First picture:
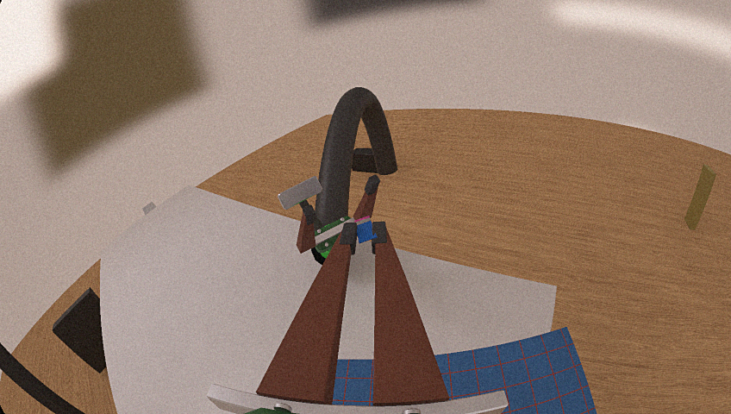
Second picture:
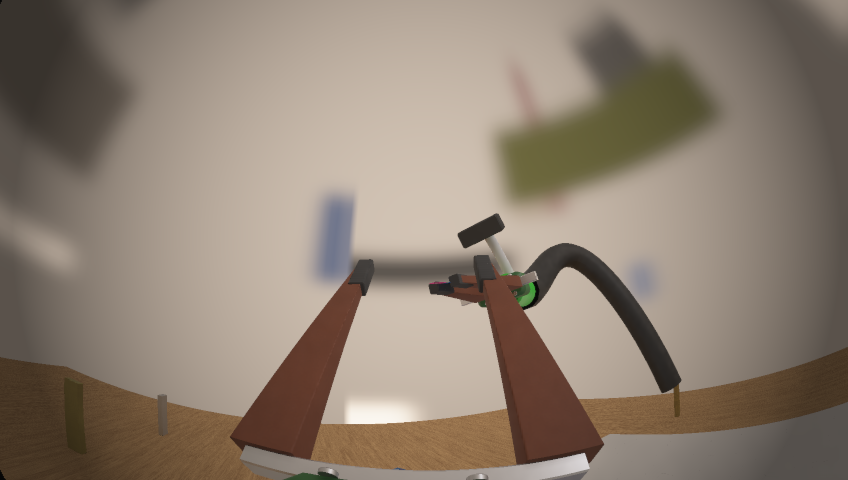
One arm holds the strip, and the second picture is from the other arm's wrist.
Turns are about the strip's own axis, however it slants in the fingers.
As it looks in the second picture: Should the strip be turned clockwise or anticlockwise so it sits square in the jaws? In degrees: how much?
anticlockwise, 15°
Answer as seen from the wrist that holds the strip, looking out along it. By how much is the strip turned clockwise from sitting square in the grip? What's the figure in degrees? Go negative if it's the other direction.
-15
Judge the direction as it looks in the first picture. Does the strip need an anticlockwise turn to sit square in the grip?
no
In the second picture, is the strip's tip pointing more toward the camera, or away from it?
toward
